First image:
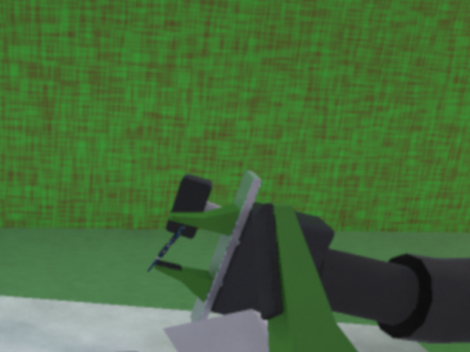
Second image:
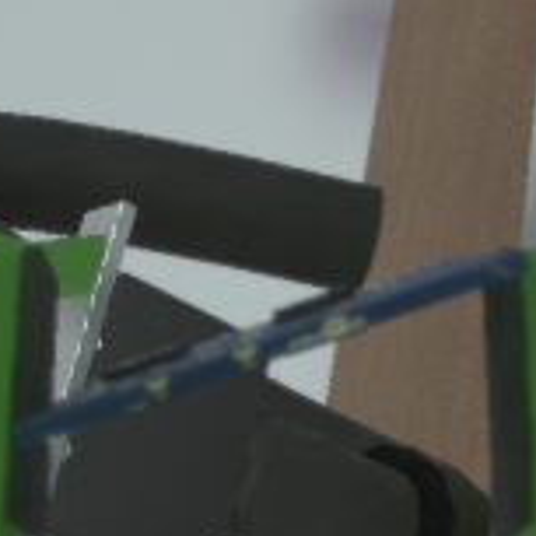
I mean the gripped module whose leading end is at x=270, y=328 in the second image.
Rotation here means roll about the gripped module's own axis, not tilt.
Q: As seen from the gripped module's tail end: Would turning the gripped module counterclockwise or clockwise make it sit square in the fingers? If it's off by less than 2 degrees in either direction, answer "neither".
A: clockwise
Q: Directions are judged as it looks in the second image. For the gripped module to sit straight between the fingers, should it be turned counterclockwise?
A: no
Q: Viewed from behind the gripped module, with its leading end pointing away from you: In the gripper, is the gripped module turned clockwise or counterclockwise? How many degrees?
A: 19 degrees counterclockwise
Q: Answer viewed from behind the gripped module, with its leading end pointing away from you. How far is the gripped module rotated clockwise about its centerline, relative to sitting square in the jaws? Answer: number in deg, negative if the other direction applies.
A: -19
